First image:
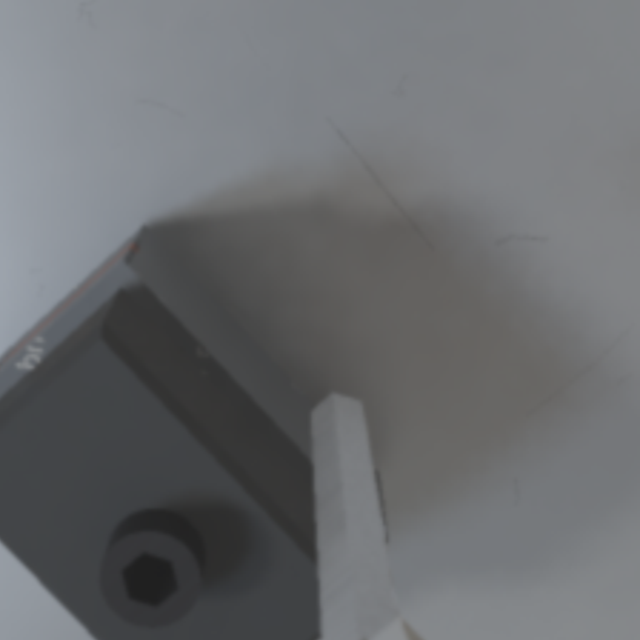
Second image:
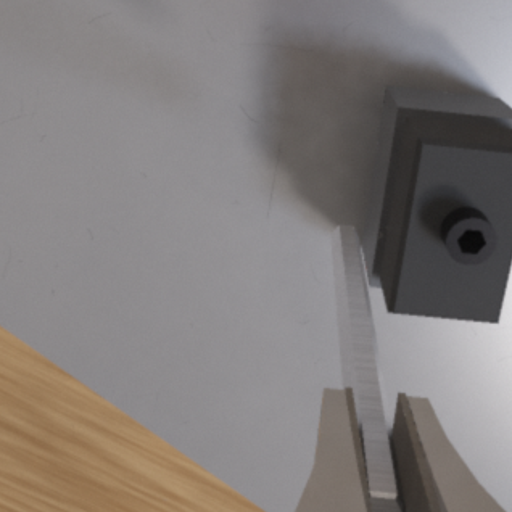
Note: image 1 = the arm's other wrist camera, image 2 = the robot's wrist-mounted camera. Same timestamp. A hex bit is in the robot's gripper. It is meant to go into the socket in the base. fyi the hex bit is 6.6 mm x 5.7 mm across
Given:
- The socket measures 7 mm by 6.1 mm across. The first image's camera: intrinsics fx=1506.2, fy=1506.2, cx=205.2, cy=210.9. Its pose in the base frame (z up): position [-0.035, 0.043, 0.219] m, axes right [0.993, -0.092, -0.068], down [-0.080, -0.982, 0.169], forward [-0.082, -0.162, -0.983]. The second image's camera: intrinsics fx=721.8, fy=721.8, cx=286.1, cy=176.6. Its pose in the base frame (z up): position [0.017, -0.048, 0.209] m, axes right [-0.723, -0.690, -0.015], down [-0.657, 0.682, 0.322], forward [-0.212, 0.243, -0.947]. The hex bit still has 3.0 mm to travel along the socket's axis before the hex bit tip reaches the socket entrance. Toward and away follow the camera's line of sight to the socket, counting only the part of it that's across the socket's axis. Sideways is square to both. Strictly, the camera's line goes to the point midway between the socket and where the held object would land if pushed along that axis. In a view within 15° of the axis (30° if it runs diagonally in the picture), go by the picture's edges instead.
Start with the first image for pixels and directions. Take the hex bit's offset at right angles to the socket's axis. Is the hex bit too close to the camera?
Yes.
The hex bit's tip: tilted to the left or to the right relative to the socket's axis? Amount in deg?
Left, 1°
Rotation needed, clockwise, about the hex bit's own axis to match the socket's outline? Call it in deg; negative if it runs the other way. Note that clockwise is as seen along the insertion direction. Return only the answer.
0
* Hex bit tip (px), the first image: x=339, y=419
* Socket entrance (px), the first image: x=150, y=579
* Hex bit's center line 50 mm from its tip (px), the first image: x=360, y=612
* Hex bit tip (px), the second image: x=344, y=236
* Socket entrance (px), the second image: x=471, y=242
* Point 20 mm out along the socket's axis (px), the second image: x=493, y=281
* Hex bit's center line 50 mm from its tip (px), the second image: x=360, y=356
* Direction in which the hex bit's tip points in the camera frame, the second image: [0.03, -0.31, 0.95]
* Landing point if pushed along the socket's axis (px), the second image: x=343, y=230
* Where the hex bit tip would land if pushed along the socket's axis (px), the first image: x=338, y=411
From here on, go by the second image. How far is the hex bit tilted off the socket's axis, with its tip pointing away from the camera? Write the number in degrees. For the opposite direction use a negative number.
1
